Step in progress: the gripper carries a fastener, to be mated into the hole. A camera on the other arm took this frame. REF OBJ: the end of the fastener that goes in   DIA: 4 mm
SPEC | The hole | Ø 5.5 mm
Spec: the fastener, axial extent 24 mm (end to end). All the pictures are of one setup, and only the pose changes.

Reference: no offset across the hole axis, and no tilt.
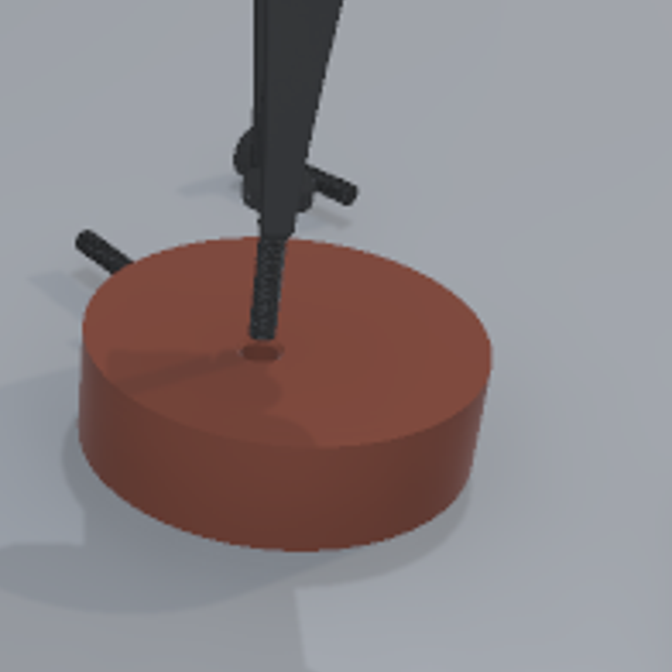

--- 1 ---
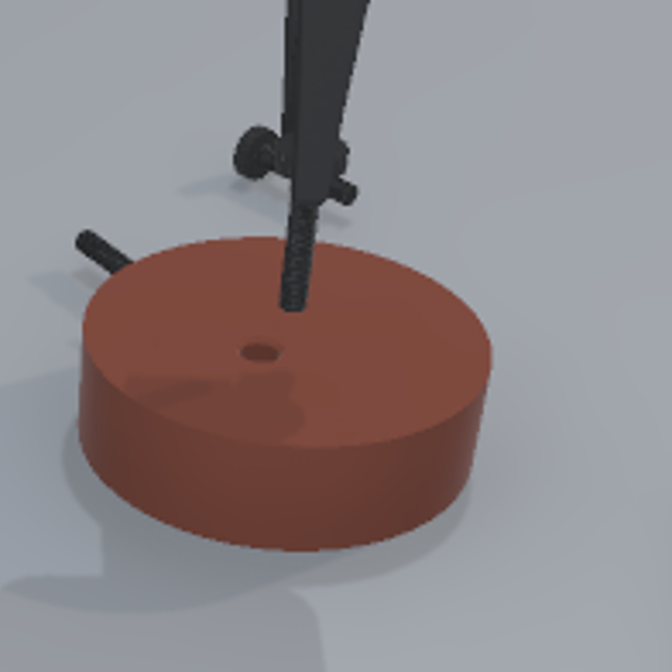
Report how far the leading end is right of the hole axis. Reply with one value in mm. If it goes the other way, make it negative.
3.7
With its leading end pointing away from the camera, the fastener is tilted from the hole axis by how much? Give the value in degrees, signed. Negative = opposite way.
0
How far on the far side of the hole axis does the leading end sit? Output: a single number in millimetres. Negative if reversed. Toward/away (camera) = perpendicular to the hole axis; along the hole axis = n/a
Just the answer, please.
-2.7

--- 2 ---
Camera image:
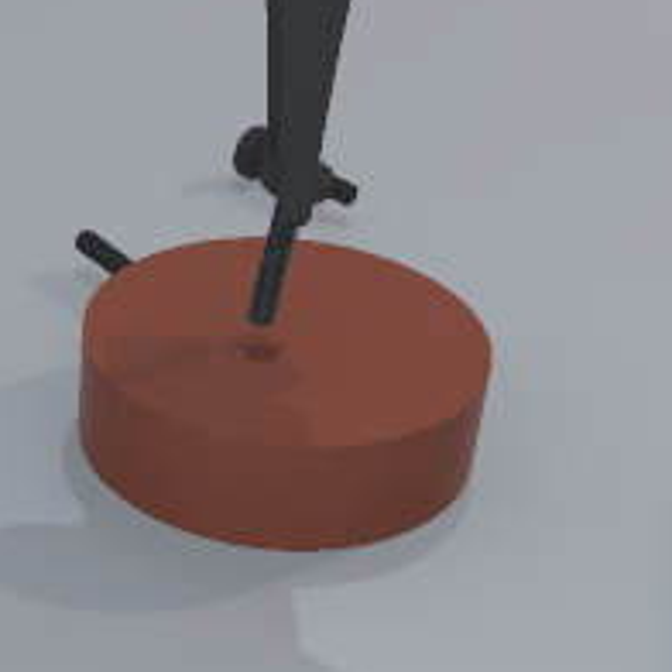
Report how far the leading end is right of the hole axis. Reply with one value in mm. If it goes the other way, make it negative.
-0.5
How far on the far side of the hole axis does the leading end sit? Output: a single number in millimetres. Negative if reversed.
4.1

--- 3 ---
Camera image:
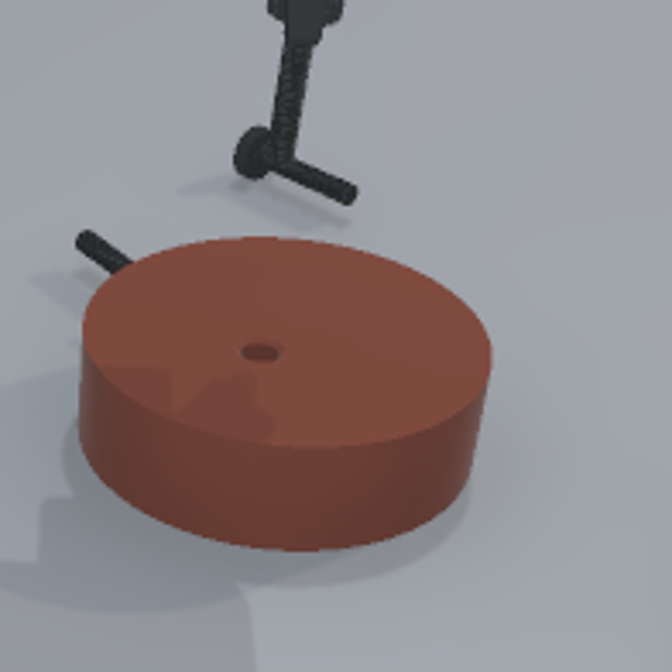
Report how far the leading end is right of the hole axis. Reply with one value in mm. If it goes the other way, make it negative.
-0.3
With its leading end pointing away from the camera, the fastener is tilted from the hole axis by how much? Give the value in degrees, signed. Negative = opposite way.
2
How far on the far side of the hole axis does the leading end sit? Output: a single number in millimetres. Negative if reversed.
4.1

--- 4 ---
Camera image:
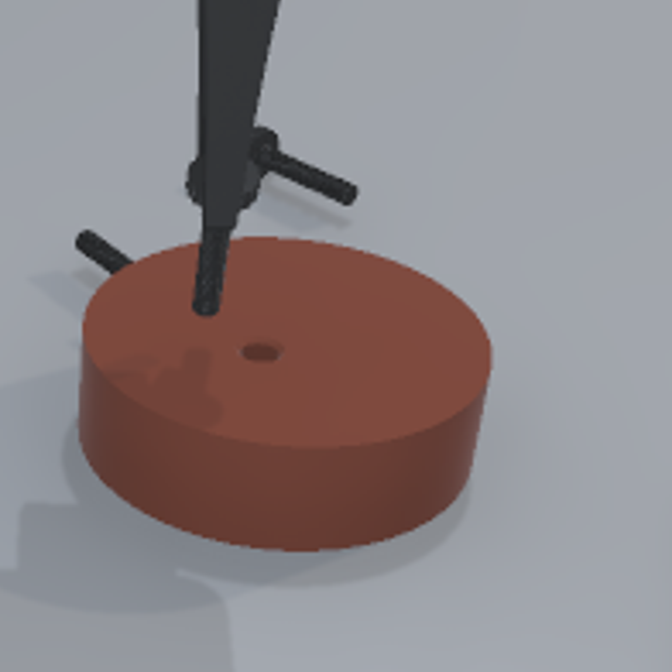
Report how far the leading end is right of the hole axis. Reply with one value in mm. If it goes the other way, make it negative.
-8.1
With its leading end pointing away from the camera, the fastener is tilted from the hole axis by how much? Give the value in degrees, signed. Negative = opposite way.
12
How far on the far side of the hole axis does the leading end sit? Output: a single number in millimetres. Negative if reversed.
0.1

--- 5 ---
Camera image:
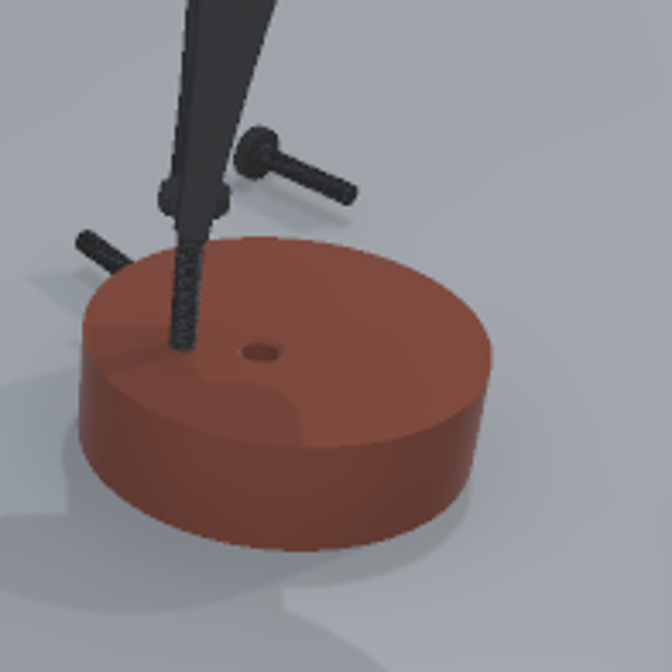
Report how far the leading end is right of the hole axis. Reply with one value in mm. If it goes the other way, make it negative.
-10.9
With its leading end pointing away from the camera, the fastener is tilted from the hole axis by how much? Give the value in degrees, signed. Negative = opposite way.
-4

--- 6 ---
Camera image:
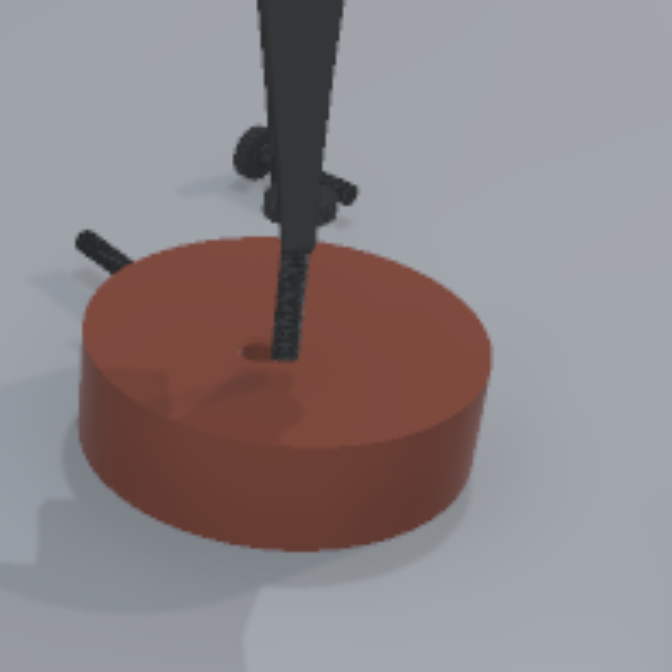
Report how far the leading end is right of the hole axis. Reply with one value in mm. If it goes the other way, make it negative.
3.4
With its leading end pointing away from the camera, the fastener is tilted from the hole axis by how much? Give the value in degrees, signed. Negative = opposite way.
-5
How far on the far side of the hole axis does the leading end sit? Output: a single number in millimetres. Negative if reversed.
-5.9

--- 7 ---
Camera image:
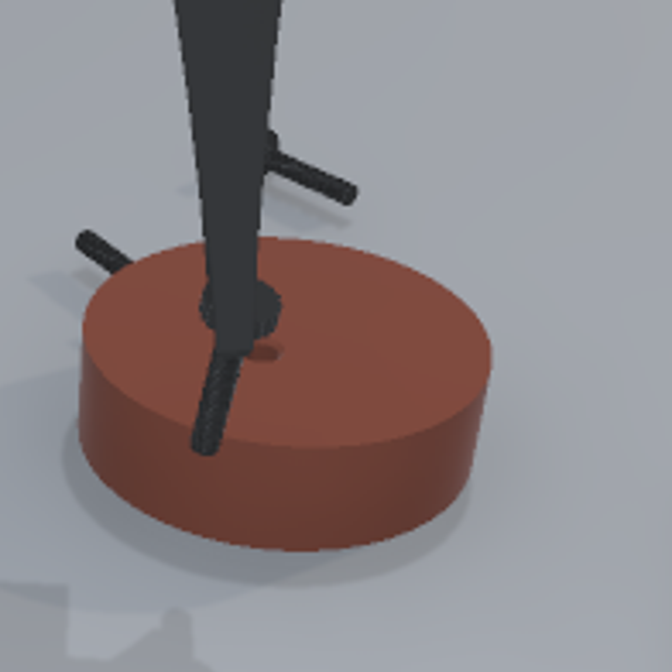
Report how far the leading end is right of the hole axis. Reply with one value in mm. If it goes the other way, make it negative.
-6.1
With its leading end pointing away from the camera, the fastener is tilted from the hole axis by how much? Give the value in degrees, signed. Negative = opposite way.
6
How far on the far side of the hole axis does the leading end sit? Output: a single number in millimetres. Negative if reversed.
-30.6
